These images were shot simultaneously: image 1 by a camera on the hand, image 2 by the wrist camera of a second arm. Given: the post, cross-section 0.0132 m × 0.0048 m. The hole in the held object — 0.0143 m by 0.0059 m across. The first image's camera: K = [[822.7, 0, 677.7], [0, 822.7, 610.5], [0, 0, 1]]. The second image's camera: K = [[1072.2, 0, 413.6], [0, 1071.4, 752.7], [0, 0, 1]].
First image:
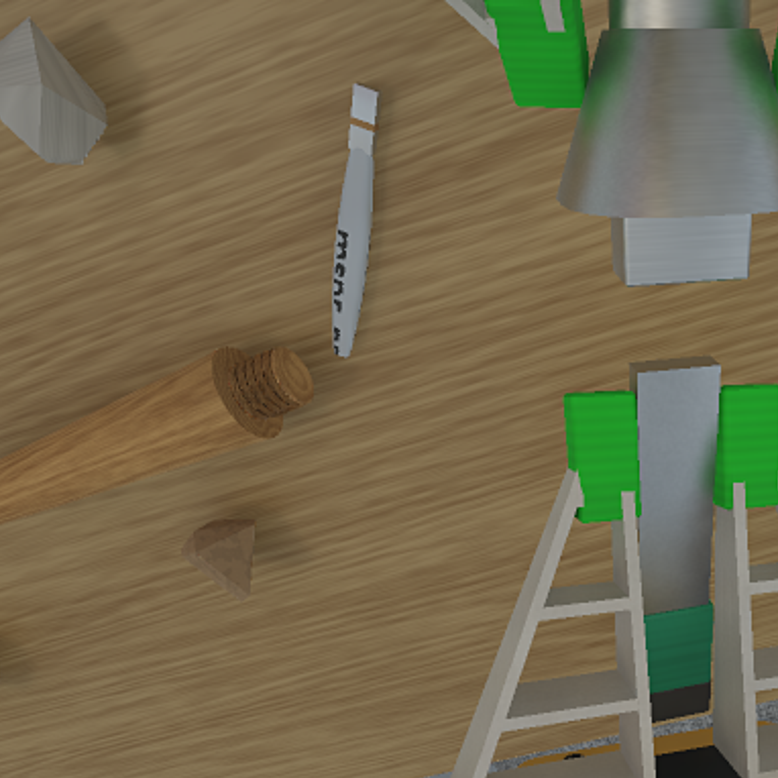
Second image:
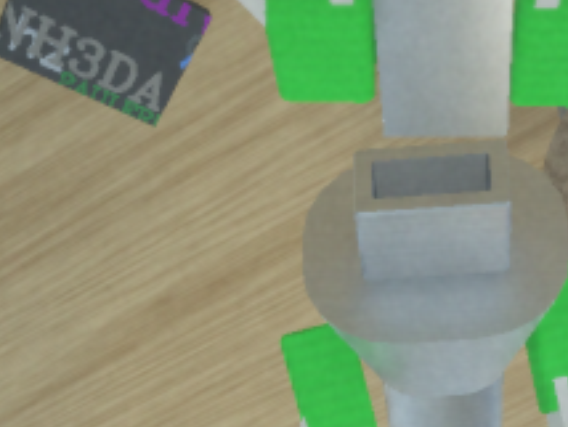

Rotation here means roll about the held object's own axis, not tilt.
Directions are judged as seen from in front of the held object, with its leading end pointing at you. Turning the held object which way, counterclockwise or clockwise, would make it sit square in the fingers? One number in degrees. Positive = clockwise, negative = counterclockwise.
-15
